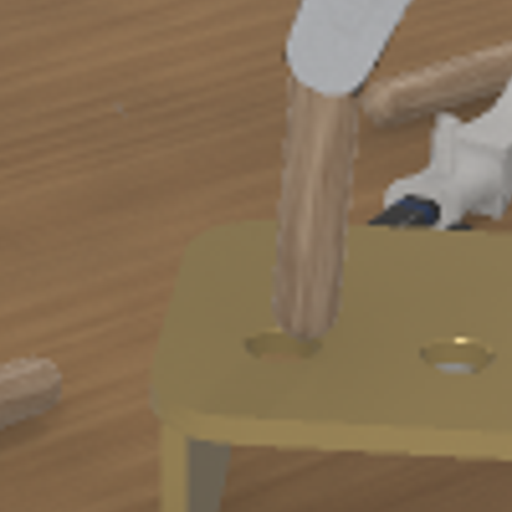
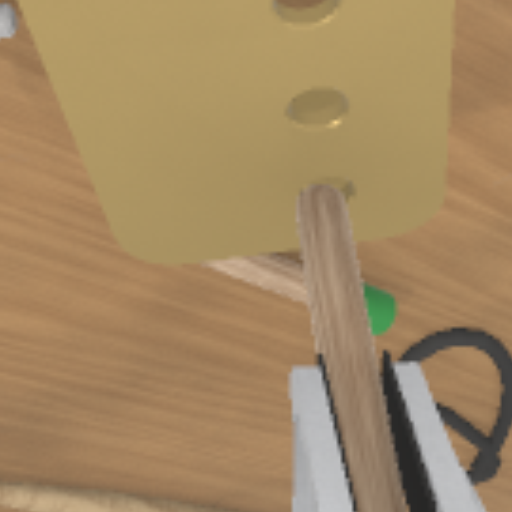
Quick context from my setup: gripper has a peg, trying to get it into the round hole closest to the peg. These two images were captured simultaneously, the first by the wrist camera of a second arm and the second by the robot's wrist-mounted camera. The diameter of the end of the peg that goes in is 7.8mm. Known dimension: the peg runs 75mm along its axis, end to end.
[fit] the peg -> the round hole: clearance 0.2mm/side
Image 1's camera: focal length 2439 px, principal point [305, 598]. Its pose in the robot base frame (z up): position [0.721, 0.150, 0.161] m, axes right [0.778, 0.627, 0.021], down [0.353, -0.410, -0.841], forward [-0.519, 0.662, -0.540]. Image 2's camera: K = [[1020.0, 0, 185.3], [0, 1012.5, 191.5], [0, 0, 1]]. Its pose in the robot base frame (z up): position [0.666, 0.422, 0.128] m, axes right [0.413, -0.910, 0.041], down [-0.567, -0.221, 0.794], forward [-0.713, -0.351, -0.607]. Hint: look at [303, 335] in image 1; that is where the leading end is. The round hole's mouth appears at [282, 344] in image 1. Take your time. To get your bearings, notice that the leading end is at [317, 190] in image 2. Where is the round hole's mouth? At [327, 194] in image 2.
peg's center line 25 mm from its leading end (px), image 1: [321, 133]
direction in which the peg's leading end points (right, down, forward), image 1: [-0.08, 0.83, 0.55]
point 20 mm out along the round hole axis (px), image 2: [344, 305]
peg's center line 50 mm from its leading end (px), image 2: [371, 500]
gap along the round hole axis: 0.6 mm
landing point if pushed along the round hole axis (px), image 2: [317, 187]
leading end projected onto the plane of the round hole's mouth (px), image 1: [303, 340]

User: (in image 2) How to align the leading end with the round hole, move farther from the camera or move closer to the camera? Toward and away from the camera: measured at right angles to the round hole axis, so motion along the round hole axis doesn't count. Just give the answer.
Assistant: farther

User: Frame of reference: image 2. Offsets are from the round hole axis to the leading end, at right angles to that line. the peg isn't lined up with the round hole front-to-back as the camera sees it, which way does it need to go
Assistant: back, away from the camera

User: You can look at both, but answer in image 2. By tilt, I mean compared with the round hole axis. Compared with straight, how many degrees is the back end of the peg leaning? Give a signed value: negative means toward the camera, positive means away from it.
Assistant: -3°

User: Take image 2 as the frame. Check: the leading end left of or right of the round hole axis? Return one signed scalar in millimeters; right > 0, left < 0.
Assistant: -1.3
